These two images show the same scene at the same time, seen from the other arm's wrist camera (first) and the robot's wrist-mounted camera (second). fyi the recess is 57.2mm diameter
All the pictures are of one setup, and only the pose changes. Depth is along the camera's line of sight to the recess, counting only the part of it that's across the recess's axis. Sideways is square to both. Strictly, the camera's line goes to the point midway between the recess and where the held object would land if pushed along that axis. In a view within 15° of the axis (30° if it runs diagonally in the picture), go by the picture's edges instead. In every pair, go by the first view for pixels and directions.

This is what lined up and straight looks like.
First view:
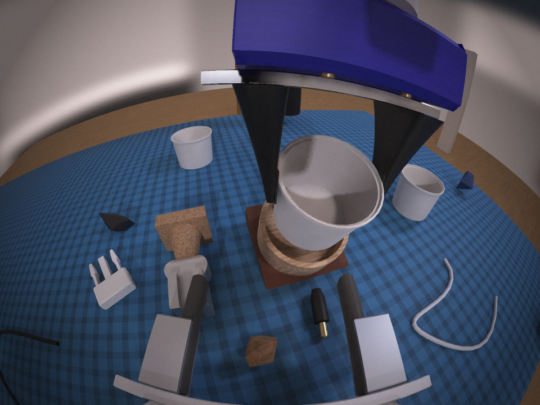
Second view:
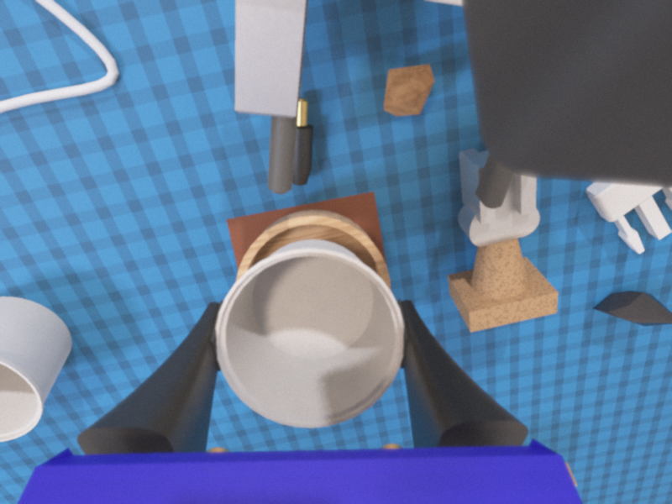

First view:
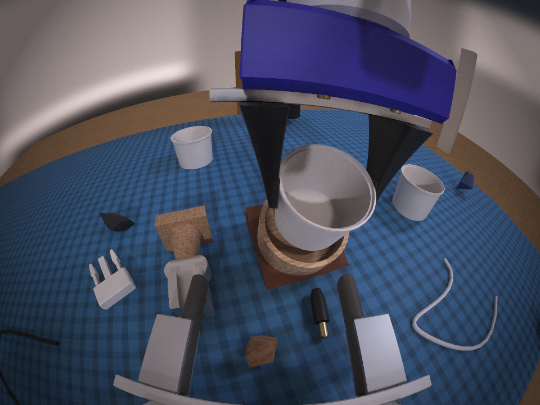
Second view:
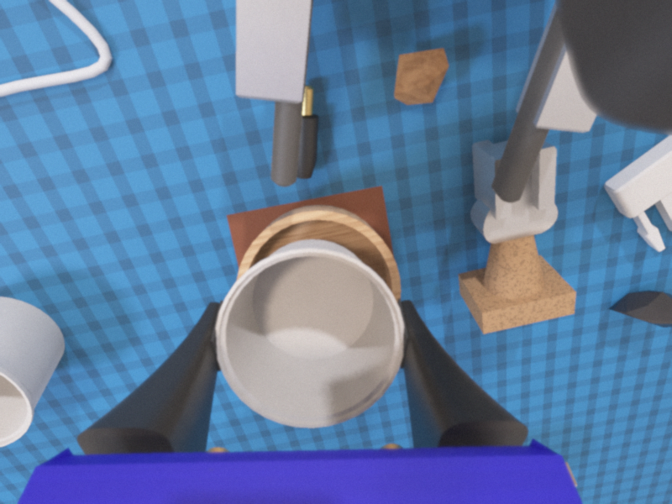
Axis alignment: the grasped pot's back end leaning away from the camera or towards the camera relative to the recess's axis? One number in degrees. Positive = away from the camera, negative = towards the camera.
0
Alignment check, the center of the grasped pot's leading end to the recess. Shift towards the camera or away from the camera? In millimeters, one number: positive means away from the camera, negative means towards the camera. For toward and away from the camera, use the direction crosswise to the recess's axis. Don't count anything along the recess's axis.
-4

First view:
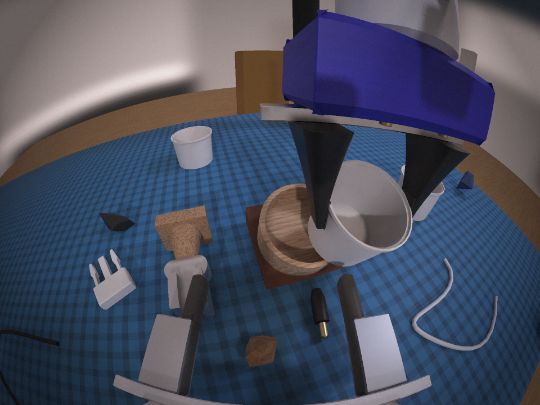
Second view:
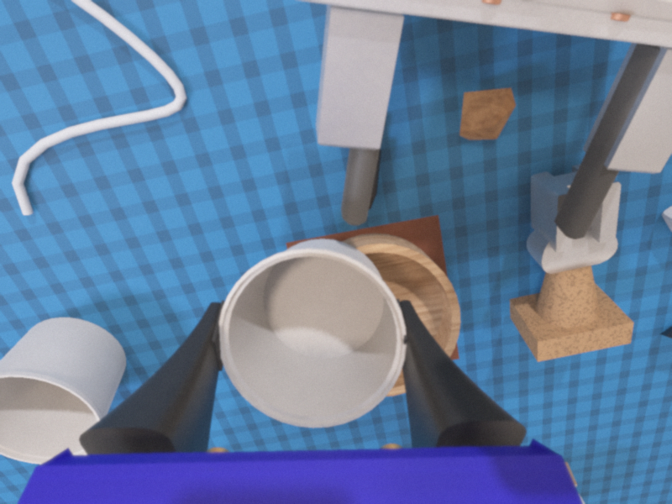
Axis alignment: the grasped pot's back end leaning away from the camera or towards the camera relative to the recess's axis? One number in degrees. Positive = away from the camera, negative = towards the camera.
2

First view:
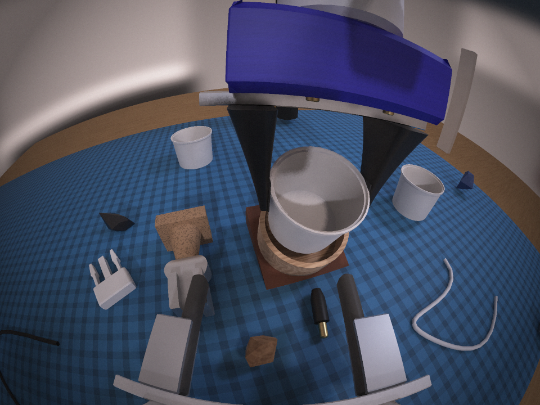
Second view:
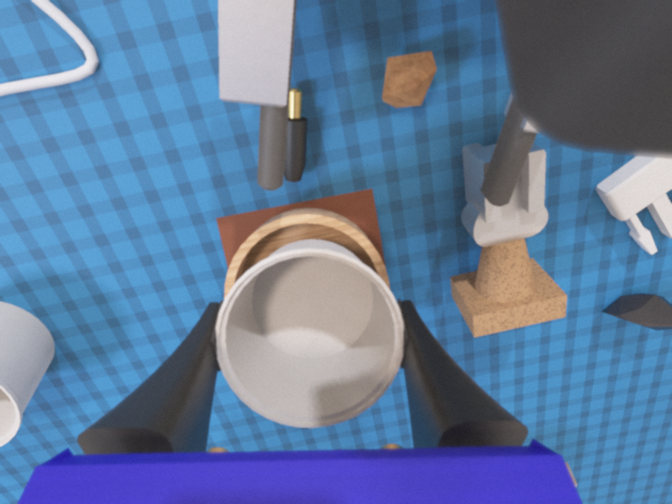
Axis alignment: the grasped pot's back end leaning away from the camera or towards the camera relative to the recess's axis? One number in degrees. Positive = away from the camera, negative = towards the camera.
0
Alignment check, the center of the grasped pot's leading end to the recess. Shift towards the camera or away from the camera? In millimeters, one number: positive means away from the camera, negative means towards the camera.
0
